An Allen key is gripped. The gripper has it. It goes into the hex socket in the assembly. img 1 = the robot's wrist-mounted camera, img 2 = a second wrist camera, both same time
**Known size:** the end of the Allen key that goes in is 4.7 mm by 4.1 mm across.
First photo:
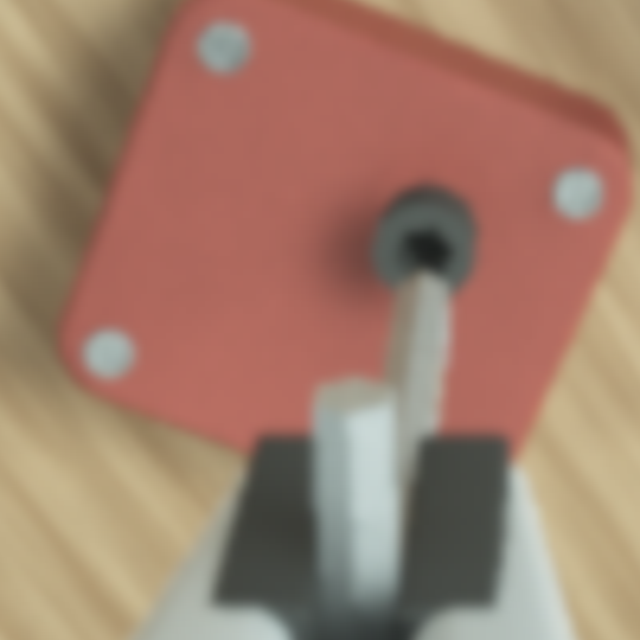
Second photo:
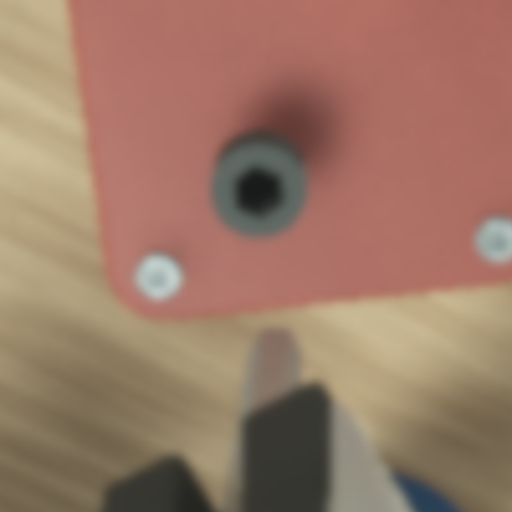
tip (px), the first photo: [423, 298]
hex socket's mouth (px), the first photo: [424, 254]
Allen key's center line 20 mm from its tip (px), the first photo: [407, 411]
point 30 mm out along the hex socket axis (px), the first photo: [404, 374]
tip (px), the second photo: [275, 350]
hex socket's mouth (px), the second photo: [258, 192]
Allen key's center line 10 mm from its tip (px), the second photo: [272, 382]
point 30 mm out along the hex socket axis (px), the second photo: [256, 284]
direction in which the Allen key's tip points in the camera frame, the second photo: [0.03, -0.27, 0.96]
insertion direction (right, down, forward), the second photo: [0.00, -0.34, 0.94]
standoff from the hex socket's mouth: 29 mm
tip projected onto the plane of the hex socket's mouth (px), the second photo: [274, 252]
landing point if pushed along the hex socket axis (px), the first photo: [441, 189]

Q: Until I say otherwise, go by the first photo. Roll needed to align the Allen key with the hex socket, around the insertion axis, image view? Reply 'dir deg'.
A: cw 23

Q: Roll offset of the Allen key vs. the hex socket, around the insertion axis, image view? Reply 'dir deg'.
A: ccw 23

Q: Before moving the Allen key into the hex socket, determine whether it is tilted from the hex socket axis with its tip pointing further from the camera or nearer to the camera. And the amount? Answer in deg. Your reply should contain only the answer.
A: 5° nearer

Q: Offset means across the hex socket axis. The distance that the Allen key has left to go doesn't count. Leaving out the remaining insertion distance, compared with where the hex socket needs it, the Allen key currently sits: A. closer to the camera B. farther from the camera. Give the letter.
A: A
